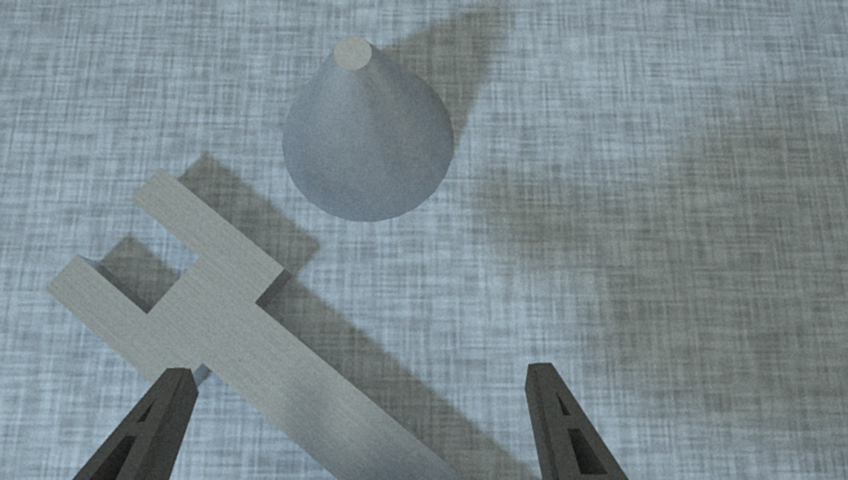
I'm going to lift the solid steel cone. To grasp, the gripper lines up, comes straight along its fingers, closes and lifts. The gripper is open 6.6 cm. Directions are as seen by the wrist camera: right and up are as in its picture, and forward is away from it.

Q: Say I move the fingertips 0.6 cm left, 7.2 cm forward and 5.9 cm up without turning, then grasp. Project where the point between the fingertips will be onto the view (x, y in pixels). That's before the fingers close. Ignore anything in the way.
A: (365, 141)

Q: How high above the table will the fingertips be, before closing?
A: 3.1 cm

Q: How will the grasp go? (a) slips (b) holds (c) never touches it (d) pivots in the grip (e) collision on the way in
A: a

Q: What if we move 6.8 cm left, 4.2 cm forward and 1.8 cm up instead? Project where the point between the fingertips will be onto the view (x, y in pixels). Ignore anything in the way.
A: (125, 274)

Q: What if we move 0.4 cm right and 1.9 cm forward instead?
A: (387, 358)

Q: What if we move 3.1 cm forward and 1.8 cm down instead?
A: (374, 420)

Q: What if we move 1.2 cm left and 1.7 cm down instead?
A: (299, 462)

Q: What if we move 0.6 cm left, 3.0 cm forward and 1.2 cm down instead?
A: (348, 397)

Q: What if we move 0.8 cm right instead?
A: (400, 377)

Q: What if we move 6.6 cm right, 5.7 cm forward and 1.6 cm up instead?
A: (604, 278)
